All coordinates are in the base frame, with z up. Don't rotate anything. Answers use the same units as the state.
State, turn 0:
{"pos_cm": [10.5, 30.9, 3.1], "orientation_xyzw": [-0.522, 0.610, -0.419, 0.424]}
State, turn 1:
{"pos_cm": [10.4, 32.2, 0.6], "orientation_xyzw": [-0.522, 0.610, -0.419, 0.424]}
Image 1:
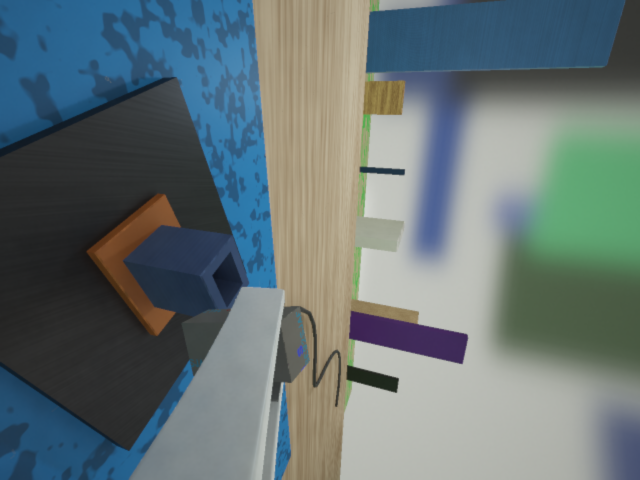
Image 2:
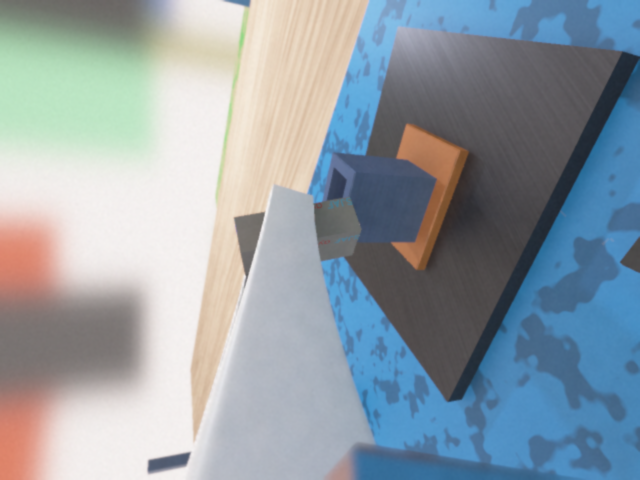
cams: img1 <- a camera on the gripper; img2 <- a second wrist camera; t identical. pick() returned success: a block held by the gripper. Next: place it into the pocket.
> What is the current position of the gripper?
[10.4, 32.2, 0.6]
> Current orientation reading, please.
[-0.522, 0.610, -0.419, 0.424]
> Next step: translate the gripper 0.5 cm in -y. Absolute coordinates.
[10.4, 31.7, 0.6]
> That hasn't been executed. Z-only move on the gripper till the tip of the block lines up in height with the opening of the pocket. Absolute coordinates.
[10.4, 32.2, 0.2]
